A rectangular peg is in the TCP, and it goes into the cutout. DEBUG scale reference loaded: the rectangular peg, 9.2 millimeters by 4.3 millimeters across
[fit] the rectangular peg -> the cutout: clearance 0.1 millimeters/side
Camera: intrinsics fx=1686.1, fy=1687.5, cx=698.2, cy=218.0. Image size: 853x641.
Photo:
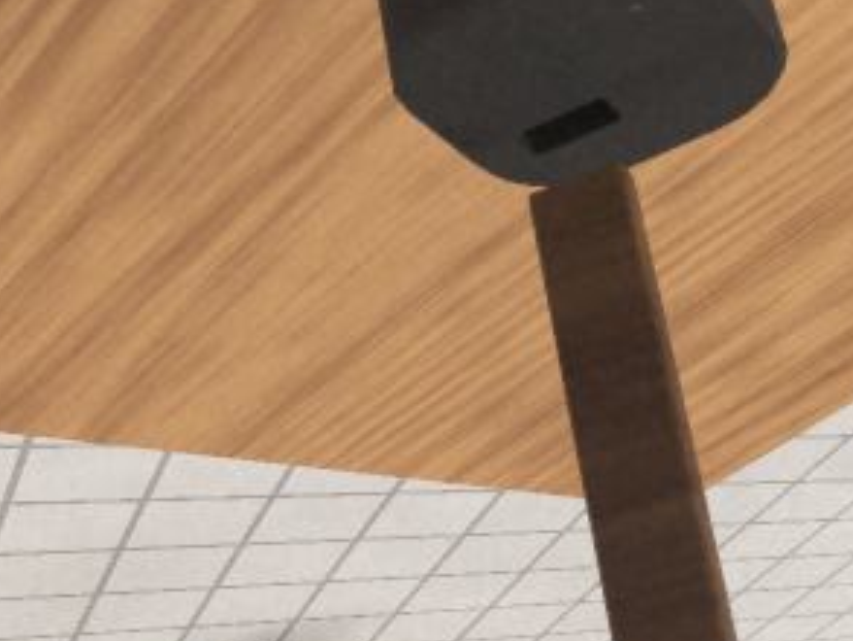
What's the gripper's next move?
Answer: Roll the rectangular peg 5° counterclockwise, as seen from its back end. Then guide it straight in.
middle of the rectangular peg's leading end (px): x=581, y=188
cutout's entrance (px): x=568, y=127
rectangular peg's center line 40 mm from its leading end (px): x=671, y=623
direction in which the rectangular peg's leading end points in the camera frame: [-0.21, -0.87, 0.45]
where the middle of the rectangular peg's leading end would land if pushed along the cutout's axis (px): x=568, y=128
